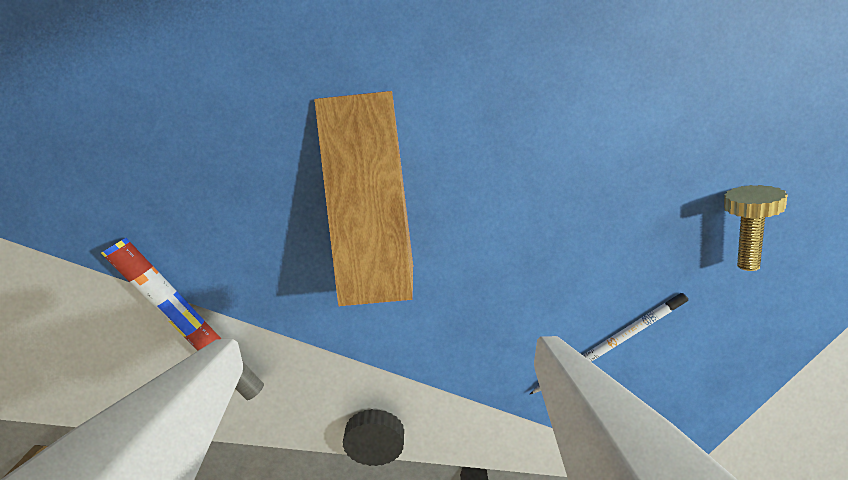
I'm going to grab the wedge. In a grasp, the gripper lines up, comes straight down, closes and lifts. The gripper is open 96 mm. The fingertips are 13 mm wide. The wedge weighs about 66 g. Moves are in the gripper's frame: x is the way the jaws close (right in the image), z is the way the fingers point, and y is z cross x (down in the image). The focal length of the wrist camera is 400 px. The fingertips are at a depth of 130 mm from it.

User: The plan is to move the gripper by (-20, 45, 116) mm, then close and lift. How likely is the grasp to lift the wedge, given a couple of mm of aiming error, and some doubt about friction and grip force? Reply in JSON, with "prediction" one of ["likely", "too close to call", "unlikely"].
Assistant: {"prediction": "likely"}

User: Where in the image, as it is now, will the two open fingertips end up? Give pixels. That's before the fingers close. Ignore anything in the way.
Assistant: (295, 286) and (446, 285)

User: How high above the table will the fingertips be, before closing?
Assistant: 19 mm
